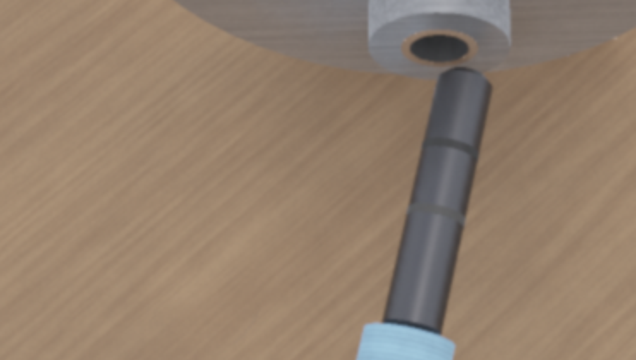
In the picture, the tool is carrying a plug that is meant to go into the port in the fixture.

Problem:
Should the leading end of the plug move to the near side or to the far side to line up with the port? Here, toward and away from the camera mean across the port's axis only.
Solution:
near side
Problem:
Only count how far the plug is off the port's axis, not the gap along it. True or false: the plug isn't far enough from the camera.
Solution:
False
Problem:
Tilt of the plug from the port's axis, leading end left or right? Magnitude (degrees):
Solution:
11.9° right
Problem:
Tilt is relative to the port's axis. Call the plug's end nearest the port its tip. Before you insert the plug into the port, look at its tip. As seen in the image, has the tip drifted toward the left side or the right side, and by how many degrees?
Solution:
The right side, 11.9 degrees
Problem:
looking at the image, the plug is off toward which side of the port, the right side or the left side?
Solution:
the right side
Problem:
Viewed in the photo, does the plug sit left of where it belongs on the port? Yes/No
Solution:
No
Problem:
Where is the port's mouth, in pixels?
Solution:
[439, 48]
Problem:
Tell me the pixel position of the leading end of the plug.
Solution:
[466, 76]
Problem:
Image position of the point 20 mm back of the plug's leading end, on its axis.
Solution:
[429, 244]
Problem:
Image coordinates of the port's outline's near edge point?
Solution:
[438, 33]
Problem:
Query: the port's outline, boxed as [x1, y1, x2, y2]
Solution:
[409, 34, 469, 62]
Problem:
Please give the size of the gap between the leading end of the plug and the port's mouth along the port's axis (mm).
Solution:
2.2
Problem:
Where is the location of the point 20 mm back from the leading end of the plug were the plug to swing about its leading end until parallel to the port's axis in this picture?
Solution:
[468, 248]
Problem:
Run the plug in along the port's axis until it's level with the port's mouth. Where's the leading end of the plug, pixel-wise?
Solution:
[466, 58]
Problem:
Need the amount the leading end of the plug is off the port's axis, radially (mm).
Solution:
3.9
